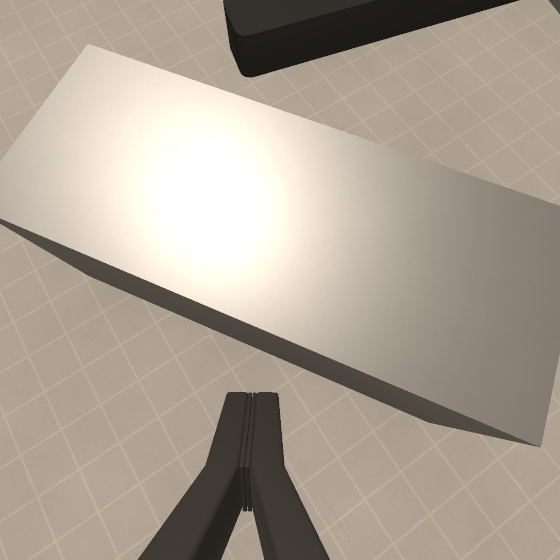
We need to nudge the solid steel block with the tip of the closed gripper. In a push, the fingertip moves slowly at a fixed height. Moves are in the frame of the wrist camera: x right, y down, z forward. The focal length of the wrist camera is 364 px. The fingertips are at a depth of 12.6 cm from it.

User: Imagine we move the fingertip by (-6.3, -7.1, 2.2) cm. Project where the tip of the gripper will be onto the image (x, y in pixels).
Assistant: (102, 218)

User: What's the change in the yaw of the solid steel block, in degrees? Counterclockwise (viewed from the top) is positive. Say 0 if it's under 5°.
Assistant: -16
